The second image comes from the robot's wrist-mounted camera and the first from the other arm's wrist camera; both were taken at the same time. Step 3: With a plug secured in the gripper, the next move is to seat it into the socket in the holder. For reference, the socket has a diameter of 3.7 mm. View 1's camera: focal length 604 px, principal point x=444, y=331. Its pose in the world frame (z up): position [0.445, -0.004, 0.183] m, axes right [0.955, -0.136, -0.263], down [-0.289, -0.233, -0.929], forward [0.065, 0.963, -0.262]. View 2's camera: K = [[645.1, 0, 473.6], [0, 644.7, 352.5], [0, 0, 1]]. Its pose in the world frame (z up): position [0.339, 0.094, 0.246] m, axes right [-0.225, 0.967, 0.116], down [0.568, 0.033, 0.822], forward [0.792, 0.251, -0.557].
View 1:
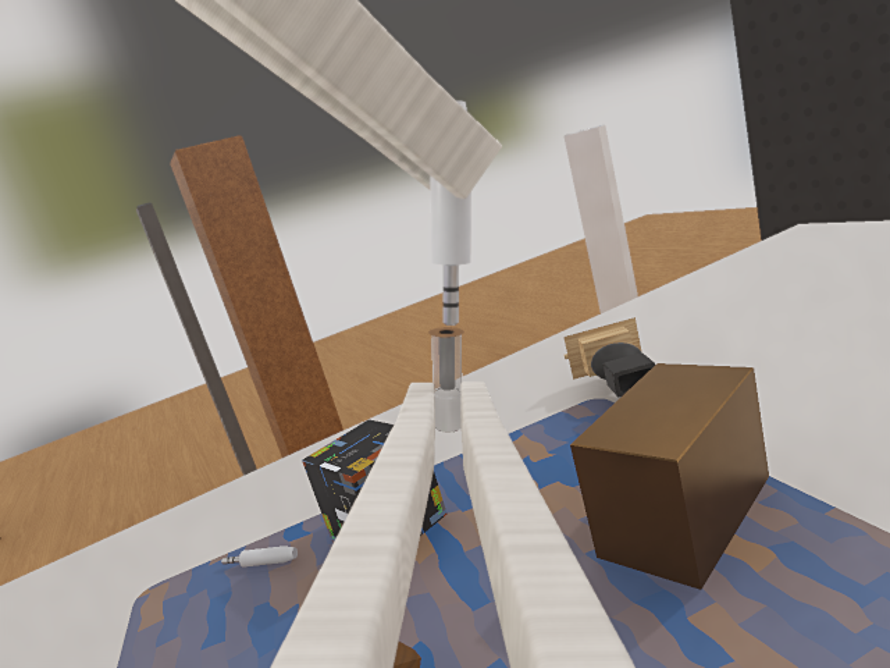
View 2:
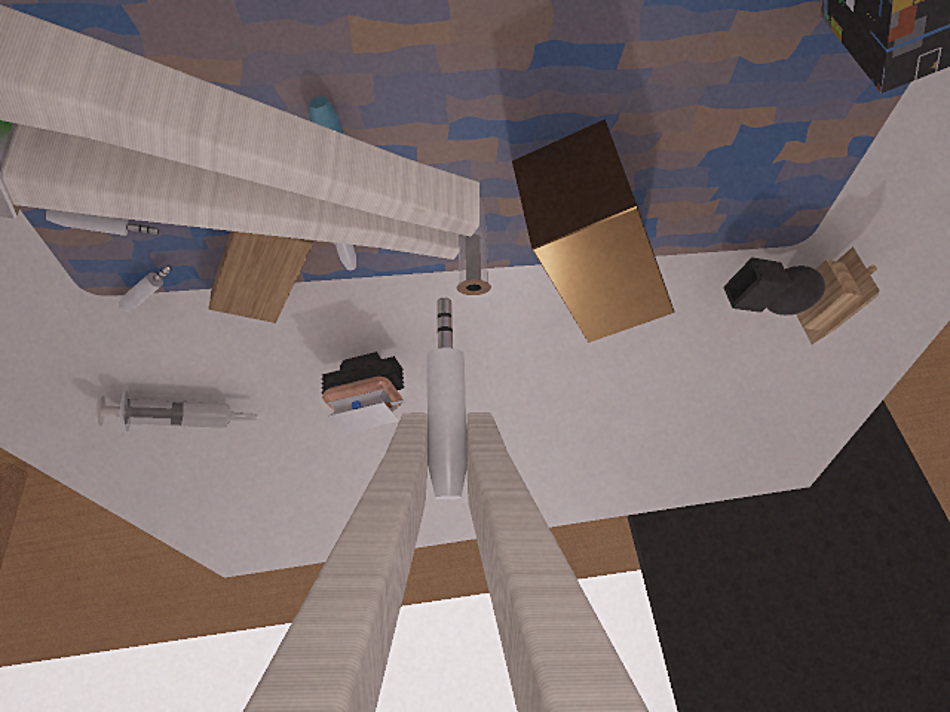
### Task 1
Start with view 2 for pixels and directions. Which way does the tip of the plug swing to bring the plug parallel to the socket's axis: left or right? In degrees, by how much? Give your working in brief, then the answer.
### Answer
Tip at x=444, y=299
30 mm back along its center line: x=446, y=421
If it were straight, that would be at x=444, y=420
The difference has a component of 1.8 px right
At about 4.48 px/mm, that's 1.8 / 4.48 = 0.4 mm
Its rear end leans asin(0.4 / 30) = 1° that way, so its tip points left
Answer: 1° right
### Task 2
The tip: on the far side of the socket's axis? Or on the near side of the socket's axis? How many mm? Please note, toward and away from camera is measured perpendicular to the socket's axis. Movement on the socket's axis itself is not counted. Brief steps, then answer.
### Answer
View 2: tip at x=444, y=299, socket at x=473, y=287
View 1: tip at x=450, y=324, socket at x=446, y=332
Let g be the gap along the axis, d the offset away from view 2's camera, and s the offset to the right in view 2
s ≈ -7.2 mm
In view 2 it looks 2.6 mm out along the axis: 0.89 g + 0.45 d + 0.01 s = 2.6
In view 1 it looks 1.0 mm across the axis (right is positive): 0.93 d - 0.36 s = 1.0
Solving: g = 3.9 mm, d = -1.7 mm
Answer: 1.7 mm to the near side
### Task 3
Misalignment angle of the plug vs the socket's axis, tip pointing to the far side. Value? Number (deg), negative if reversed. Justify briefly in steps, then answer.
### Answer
If it were straight, the plug would be seen about 64° from end-on
It's seen about 66° from end-on
Its rear end leans 66 - 64 = 2° to the far side, so its tip points to the near side
Answer: -2
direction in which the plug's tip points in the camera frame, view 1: [0.00, 0.97, 0.25]
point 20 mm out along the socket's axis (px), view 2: x=475, y=364
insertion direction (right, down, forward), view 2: [-0.02, -0.93, 0.36]
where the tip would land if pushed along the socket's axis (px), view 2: x=444, y=284
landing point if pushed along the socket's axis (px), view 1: x=451, y=341
